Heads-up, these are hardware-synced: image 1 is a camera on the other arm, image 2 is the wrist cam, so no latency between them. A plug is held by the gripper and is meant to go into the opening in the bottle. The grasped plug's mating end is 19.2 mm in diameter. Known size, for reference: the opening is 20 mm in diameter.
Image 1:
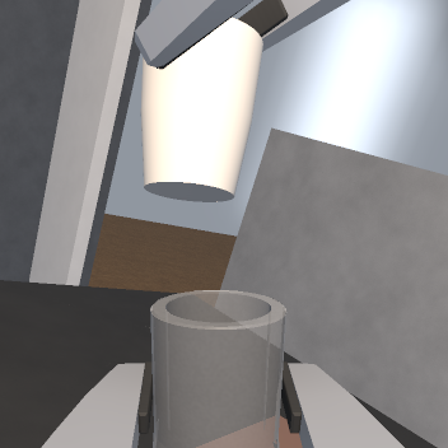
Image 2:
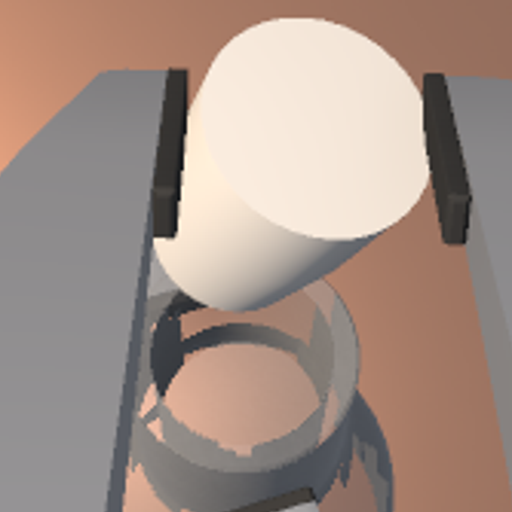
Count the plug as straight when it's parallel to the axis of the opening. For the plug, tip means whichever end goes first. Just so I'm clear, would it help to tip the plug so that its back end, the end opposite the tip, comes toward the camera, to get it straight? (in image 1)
Yes
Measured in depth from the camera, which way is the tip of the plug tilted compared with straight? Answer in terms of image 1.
Toward the camera
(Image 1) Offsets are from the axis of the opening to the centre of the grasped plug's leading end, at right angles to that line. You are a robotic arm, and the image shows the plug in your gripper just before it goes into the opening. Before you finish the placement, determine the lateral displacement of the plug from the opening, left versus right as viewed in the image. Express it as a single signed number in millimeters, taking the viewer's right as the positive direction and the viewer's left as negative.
-5 mm
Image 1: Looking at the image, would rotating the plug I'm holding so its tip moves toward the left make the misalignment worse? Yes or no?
Yes
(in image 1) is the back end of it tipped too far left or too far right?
right
